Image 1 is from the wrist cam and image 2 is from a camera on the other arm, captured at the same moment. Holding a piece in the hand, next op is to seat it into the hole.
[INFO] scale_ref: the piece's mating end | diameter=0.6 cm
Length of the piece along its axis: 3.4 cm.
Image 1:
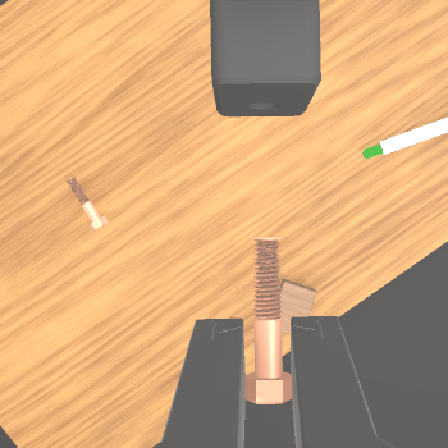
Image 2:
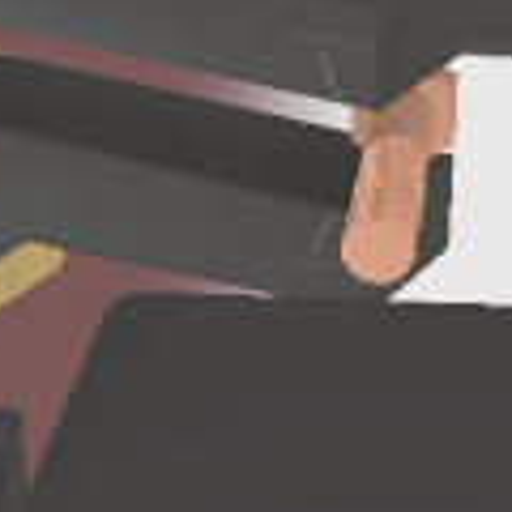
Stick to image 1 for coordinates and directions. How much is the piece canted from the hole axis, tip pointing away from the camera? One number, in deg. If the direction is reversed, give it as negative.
0
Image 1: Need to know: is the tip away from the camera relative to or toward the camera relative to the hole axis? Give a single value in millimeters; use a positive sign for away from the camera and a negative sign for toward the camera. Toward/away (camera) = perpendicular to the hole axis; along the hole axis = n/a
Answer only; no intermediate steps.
-5
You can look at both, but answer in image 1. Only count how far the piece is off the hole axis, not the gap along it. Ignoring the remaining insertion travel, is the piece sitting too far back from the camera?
No.
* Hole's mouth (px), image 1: [264, 106]
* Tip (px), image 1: [267, 237]
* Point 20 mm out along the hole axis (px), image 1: [266, 199]
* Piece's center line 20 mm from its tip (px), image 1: [268, 333]
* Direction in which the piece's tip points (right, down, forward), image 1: [-0.01, -1.00, 0.00]
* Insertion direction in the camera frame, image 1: [-0.02, -1.00, 0.00]
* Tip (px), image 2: [378, 252]
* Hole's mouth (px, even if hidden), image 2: [420, 433]
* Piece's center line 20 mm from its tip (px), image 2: [396, 153]
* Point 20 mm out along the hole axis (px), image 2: [436, 302]
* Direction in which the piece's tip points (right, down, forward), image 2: [-0.09, 0.42, -0.90]
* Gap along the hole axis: 28 mm
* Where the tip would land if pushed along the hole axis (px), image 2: [346, 427]
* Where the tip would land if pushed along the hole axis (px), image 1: [264, 101]
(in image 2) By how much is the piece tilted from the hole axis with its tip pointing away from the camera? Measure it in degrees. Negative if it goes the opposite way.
1
